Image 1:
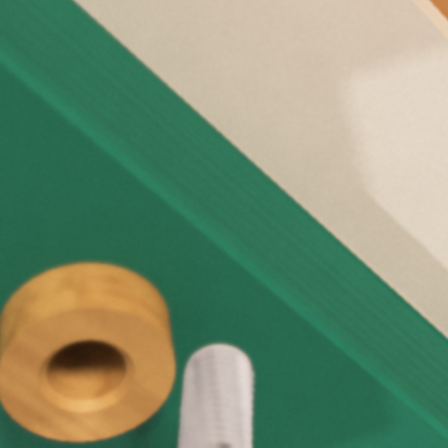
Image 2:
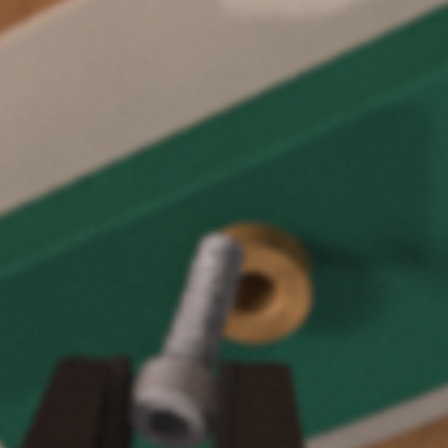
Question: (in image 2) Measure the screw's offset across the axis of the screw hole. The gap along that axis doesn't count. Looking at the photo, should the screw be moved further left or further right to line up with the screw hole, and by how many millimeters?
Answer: Further right, 4 mm
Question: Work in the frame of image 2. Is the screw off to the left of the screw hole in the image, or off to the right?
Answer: It's off to the left.
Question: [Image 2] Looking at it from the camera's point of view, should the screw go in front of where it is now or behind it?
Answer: behind
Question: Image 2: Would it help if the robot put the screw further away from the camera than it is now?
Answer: Yes
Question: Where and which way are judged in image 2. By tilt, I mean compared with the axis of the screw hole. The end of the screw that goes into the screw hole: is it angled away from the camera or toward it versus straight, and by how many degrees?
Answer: Toward the camera, 7.3°
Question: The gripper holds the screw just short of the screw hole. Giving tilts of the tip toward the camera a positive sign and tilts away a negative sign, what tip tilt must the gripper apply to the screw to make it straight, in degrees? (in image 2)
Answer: -7.3°
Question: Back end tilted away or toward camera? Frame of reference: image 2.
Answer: away
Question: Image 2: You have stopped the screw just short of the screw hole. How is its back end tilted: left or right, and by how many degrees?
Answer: Left, 8.0°
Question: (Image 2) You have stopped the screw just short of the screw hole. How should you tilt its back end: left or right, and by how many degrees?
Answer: Right, 8.0°
